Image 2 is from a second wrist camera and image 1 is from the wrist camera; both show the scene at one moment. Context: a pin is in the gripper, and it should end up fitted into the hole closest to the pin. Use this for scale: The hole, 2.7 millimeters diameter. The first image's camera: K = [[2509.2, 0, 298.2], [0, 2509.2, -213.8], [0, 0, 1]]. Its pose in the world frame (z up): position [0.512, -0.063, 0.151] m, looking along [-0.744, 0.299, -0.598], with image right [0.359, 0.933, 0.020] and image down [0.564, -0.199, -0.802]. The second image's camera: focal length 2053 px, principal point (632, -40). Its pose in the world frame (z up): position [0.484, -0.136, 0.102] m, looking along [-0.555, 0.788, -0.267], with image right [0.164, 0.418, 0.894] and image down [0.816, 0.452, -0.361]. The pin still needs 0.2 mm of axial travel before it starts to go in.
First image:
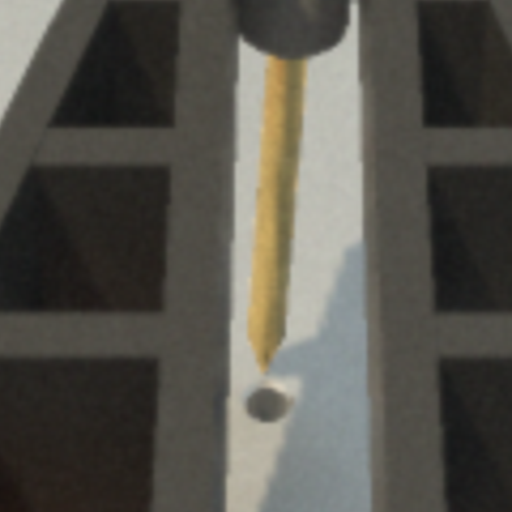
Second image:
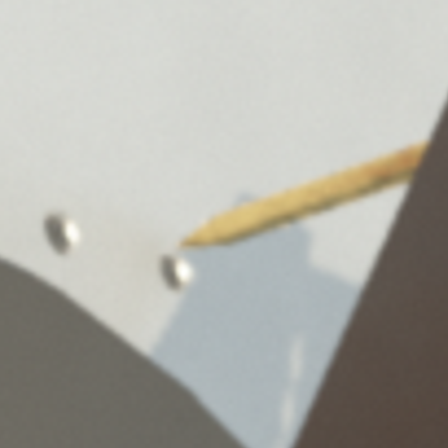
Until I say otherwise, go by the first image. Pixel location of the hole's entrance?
(267, 401)
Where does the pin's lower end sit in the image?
(263, 371)
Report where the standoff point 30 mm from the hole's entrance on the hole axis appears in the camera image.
(273, 47)
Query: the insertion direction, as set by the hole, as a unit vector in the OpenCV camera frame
[-0.02, 0.80, 0.60]
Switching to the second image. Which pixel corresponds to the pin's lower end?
(179, 245)
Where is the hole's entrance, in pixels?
(173, 271)
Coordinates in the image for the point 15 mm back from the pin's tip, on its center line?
(364, 180)
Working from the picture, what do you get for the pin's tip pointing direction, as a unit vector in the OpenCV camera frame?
[-0.91, 0.34, 0.24]
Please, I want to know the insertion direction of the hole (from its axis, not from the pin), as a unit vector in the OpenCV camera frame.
[-0.89, 0.36, 0.27]
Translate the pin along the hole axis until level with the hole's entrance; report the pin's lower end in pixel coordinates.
(177, 246)
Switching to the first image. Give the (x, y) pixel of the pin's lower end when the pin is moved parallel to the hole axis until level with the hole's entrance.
(263, 372)
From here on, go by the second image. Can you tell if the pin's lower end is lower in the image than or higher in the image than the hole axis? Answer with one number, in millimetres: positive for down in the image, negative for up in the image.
-1.6
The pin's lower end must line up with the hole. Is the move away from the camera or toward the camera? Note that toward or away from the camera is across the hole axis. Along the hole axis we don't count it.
Toward
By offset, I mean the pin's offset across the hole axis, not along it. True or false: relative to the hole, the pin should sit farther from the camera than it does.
False
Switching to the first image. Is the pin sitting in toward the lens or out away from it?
out
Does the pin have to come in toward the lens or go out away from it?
in
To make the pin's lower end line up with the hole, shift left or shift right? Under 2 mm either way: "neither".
neither
